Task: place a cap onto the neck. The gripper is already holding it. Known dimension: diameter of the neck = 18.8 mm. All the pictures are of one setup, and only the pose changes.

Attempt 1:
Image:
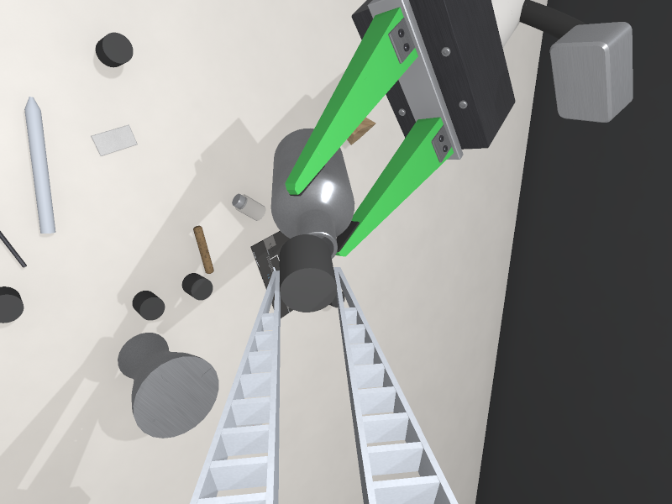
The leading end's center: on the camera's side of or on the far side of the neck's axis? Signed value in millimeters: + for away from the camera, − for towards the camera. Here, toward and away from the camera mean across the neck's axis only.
-2.1
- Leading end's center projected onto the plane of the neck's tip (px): [304, 246]

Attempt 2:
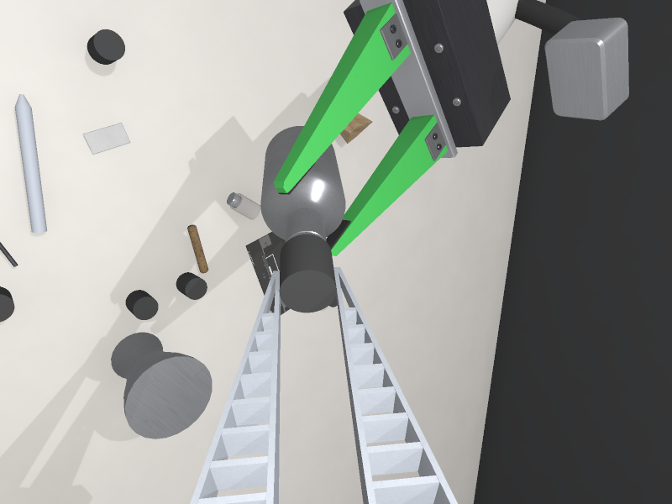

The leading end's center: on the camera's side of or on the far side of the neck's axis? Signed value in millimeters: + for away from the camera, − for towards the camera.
-0.2
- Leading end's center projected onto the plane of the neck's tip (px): [305, 248]

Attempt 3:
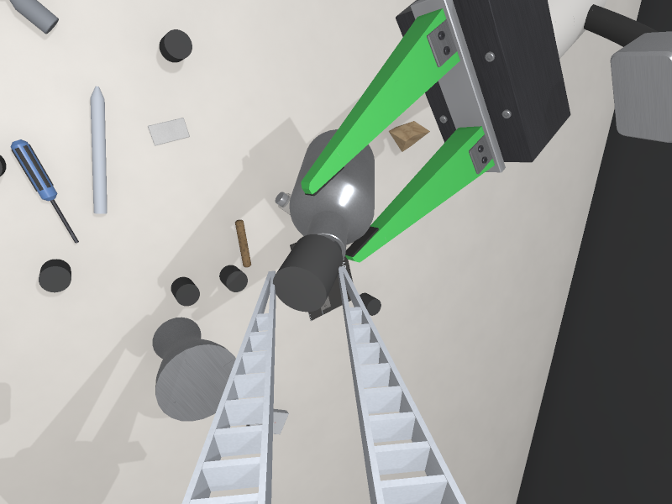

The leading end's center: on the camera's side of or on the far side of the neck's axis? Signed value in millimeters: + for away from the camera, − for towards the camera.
0.5
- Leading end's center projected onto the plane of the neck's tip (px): [319, 251]
